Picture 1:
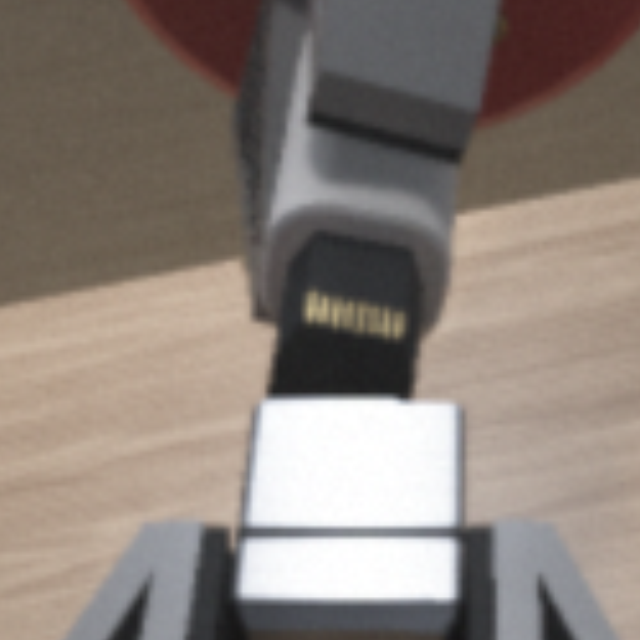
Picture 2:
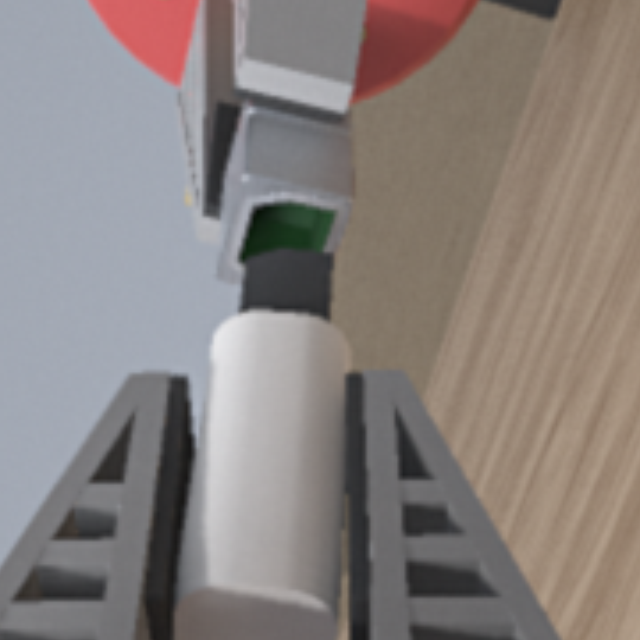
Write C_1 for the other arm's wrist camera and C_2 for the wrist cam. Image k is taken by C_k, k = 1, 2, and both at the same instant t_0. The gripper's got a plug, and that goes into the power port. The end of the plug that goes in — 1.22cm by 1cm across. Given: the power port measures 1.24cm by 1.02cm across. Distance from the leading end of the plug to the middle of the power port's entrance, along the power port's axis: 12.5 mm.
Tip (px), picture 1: [343, 379]
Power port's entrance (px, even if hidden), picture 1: [361, 472]
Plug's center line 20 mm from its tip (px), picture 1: [359, 243]
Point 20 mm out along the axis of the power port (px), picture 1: [370, 327]
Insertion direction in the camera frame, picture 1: [-0.01, 0.68, -0.73]
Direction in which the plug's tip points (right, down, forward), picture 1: [-0.04, 0.71, -0.71]
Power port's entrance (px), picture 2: [284, 242]
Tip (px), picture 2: [287, 290]
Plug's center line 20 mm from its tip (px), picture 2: [276, 408]
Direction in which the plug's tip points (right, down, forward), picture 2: [0.04, -0.69, 0.72]
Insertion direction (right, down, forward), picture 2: [0.00, -0.68, 0.74]
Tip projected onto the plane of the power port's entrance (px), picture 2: [289, 229]
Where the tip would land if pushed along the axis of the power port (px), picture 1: [335, 473]
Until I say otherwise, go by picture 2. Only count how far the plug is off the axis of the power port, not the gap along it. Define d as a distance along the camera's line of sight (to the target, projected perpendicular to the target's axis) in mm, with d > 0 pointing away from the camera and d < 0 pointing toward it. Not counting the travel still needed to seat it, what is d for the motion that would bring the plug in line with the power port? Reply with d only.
2
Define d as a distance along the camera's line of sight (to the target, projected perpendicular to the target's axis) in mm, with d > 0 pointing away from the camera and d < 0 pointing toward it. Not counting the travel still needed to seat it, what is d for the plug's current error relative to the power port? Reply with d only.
-2
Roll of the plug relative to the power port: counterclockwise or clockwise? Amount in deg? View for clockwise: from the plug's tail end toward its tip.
11.6 deg counterclockwise
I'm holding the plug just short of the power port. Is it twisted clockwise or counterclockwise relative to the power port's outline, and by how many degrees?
Counterclockwise, 11.6 degrees.
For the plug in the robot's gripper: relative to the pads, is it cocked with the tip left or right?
Right
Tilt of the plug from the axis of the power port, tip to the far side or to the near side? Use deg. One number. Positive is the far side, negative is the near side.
-1.3
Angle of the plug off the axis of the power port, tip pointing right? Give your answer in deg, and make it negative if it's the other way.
+2.4
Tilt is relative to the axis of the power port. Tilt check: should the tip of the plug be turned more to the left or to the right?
left
